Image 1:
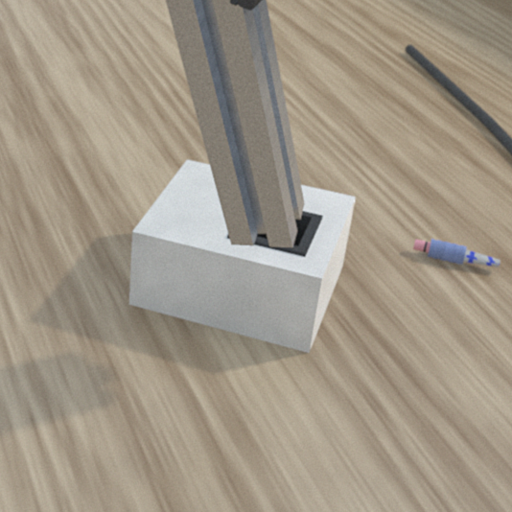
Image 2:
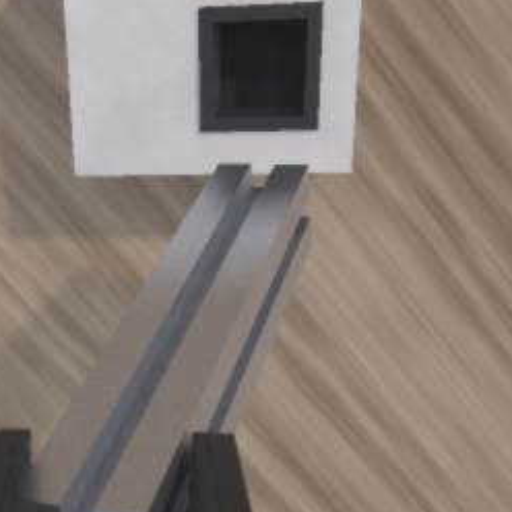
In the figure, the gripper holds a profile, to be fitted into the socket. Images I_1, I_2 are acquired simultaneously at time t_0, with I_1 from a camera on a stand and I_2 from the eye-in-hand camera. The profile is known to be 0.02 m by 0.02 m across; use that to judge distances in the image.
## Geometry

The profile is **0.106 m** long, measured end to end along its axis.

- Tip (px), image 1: (268, 223)
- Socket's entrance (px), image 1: (276, 224)
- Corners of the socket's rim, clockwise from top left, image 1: (255, 204), (312, 217), (298, 246), (239, 232)
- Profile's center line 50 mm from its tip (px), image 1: (240, 101)
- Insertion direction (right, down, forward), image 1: [-0.05, 0.85, 0.53]
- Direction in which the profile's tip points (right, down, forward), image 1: [0.25, 0.71, 0.66]
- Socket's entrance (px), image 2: (259, 69)
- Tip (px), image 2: (265, 204)
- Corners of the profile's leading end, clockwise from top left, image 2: (218, 163), (308, 164), (311, 245), (226, 241)
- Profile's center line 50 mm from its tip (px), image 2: (201, 333)
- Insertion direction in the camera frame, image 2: [0.18, -0.40, 0.90]
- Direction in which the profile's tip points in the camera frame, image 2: [0.35, -0.62, 0.70]
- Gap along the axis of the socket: 17 mm
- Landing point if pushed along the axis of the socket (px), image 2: (268, 189)
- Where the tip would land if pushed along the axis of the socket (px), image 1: (262, 266)

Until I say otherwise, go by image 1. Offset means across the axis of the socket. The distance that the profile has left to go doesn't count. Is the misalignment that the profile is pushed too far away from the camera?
No

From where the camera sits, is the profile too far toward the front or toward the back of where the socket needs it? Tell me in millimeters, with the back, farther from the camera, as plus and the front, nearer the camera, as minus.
-28 mm

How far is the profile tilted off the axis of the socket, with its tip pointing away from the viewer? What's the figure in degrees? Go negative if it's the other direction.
+14

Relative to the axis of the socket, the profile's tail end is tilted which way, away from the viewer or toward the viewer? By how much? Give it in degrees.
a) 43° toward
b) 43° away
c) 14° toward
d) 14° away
c

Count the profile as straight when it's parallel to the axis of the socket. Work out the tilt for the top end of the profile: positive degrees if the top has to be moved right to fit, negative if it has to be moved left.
+15°

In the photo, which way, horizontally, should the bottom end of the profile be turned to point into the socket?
Left

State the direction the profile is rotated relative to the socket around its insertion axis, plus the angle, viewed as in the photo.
counterclockwise, 2°

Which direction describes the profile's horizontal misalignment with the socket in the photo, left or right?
Left

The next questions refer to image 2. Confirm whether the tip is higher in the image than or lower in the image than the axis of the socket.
Lower

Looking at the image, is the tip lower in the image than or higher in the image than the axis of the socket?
Lower
